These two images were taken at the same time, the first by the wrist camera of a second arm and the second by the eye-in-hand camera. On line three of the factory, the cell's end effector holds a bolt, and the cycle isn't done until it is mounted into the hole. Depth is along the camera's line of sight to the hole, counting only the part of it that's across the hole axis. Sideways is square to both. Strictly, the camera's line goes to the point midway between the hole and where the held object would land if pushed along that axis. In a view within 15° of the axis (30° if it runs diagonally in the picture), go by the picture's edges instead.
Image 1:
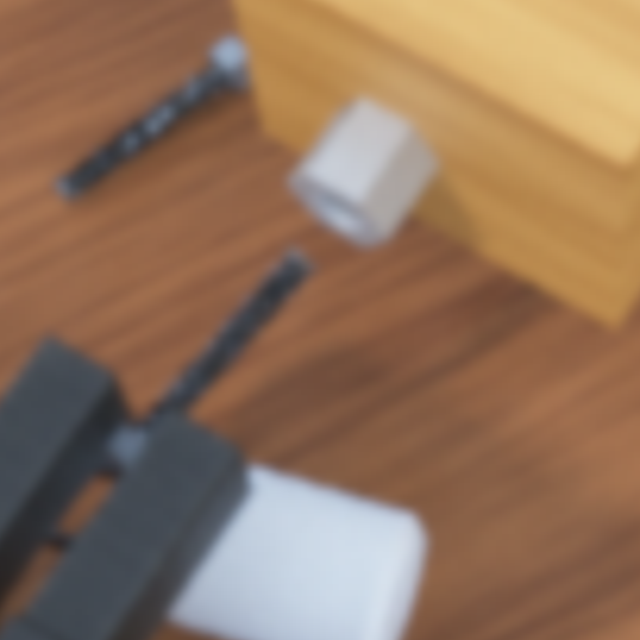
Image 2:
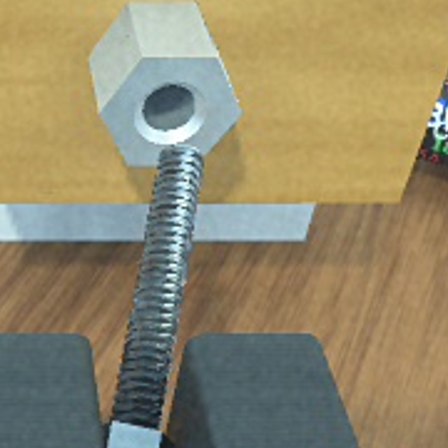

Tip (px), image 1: (304, 259)
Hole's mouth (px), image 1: (336, 211)
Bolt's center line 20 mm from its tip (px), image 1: (208, 367)
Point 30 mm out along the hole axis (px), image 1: (213, 384)
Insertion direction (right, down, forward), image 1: [0.54, -0.80, 0.27]
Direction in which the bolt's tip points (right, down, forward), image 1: [0.67, -0.73, -0.15]
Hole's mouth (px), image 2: (170, 113)
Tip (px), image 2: (182, 156)
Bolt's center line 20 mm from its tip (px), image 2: (153, 319)
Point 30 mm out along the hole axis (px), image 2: (220, 286)
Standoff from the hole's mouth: 8 mm
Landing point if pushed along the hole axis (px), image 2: (170, 116)
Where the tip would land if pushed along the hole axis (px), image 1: (337, 212)
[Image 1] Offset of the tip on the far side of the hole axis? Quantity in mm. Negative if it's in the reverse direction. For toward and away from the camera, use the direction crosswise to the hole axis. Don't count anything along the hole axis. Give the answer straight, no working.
0
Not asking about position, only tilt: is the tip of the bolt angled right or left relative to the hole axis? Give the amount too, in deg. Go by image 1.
6° right
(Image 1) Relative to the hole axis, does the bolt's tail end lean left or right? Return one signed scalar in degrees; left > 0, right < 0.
6
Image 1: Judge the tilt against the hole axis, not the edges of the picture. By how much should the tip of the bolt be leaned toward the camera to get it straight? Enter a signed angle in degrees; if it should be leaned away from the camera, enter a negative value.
-25°
